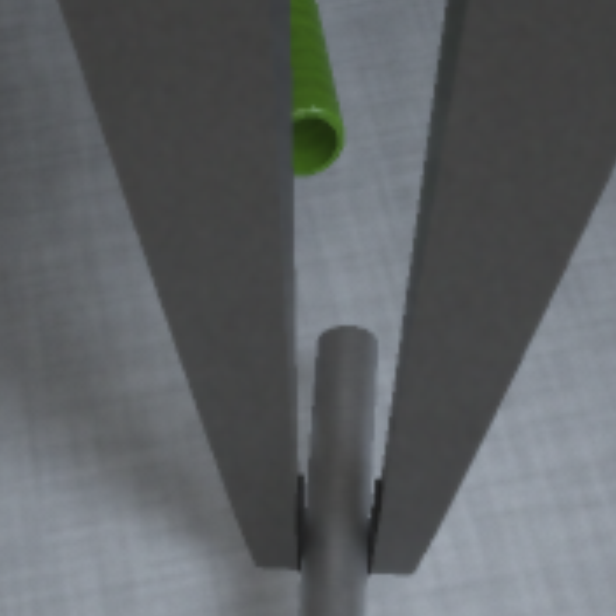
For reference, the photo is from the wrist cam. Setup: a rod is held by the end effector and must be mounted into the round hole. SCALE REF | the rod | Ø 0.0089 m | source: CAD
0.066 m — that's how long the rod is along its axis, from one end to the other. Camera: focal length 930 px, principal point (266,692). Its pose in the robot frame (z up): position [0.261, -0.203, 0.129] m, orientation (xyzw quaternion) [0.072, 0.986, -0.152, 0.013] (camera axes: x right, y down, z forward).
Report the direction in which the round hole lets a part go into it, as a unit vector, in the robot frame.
[0.00, -1.00, 0.00]
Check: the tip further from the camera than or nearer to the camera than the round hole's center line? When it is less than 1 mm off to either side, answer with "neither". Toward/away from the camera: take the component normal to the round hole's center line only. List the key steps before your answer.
Tip at (347,345), round hole at (306,145)
Gap along the axis ≈ 38.2 mm
Pushed straight in, it lands at (307,144)
Its miss has a component of 0.6 px nearer to the camera
Scale that way ≈ 5.32 px/mm
Offset = 0.6 / 5.32 = 0.1 mm
Answer: neither
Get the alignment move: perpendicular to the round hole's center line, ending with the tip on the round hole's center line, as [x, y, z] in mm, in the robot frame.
[0.2, 0.0, -0.1]
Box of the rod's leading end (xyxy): [317, 325, 378, 364]
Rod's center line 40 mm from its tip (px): (332,602)
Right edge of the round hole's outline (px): (337,136)
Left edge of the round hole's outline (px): (276,154)
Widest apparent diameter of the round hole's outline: 64 px
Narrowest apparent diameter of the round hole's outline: 52 px
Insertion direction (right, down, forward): [-0.14, -0.94, 0.30]
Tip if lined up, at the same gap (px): (346,346)
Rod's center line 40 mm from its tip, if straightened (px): (396,595)
